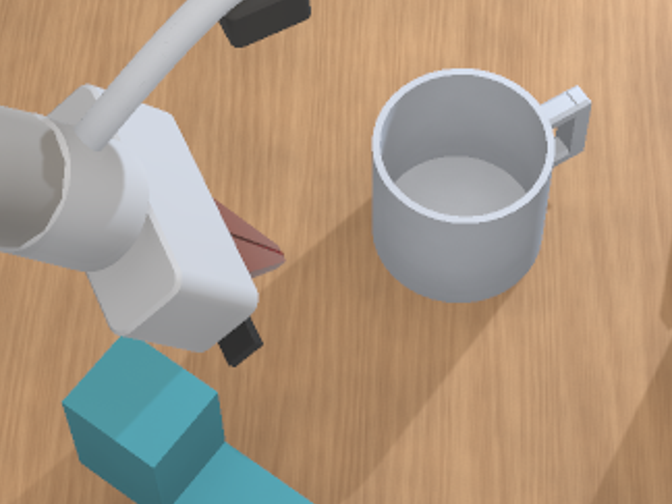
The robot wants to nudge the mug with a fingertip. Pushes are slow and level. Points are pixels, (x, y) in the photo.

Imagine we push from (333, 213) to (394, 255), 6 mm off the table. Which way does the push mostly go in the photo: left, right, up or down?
right

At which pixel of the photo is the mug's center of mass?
(469, 188)

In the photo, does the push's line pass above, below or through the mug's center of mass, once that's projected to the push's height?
Below it

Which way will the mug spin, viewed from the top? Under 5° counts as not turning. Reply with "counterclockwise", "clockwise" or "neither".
counterclockwise
